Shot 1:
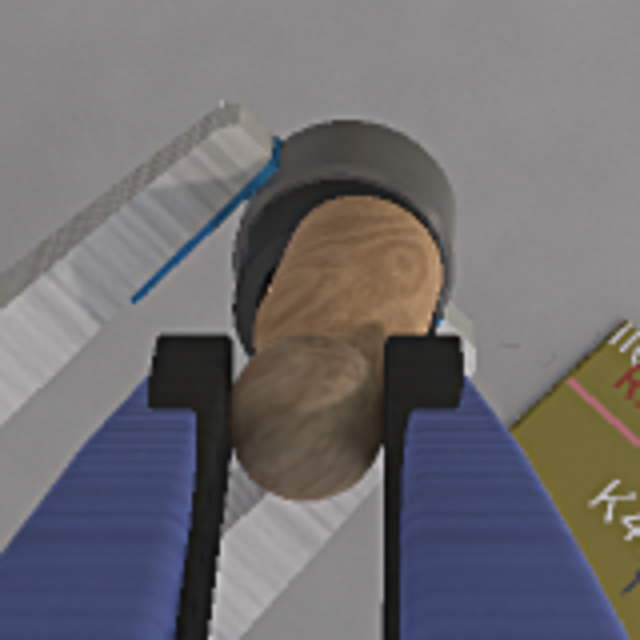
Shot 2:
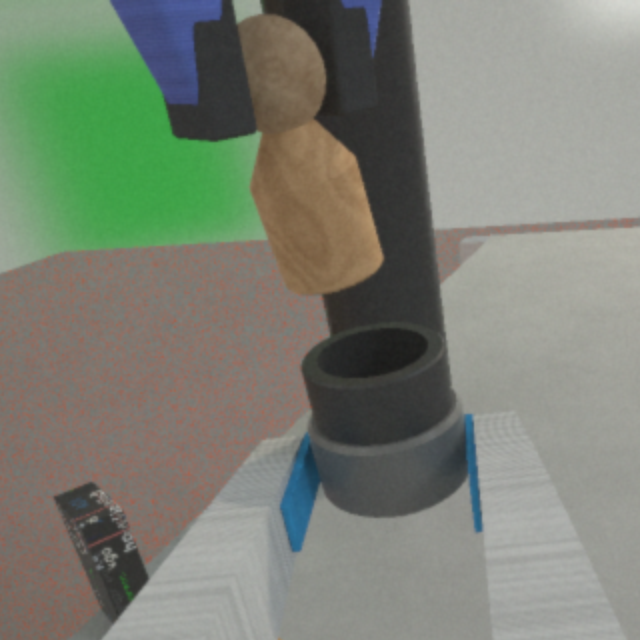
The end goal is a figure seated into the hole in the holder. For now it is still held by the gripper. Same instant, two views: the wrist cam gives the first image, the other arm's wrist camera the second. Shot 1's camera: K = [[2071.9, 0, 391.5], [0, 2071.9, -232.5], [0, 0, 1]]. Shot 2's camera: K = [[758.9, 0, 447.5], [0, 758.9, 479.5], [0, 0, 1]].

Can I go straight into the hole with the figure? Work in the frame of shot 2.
No. Tilt the figure's tail end 5° right and 3° away from the camera, pivoting on its leading end. Shift the figure 3.4 mm right and 11.8 mm towards the camera. Then push it straight in.
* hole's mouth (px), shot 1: (334, 314)
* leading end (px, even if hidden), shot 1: (365, 265)
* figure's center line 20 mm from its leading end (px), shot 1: (327, 363)
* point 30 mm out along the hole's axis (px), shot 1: (307, 471)
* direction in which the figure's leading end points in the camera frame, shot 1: [0.17, -0.25, 0.95]
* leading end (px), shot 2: (334, 272)
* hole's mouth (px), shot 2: (372, 351)
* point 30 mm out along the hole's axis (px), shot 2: (333, 150)
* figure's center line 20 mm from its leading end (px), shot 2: (294, 146)
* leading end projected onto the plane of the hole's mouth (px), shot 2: (346, 327)
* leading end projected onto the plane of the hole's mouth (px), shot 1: (371, 222)
